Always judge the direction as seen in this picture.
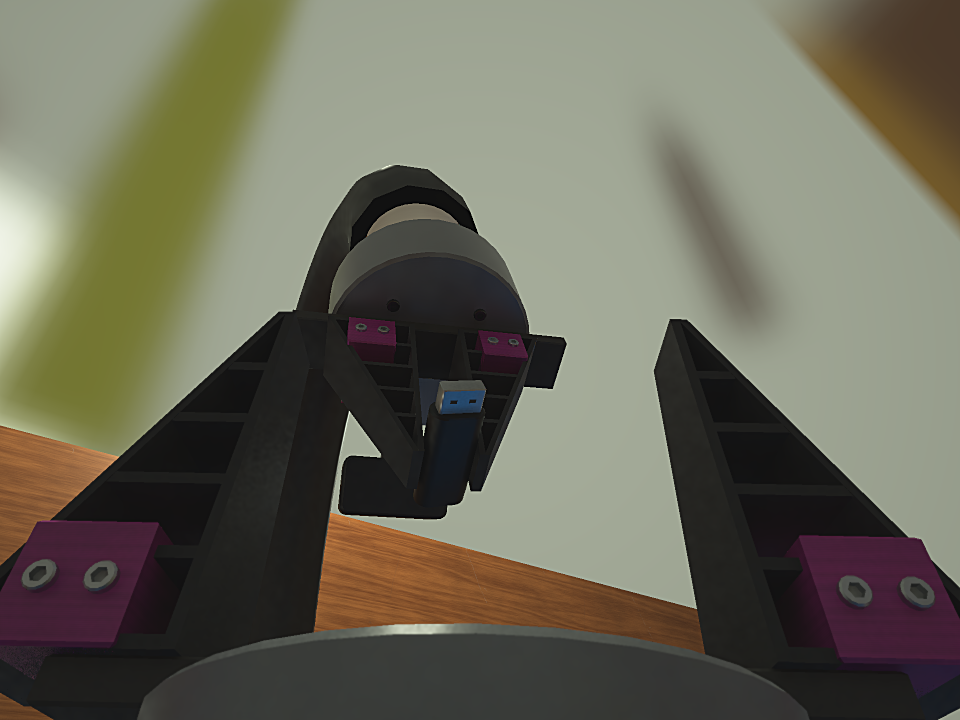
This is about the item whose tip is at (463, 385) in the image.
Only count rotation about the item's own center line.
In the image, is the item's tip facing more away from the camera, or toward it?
Toward
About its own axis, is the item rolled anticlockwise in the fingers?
Yes
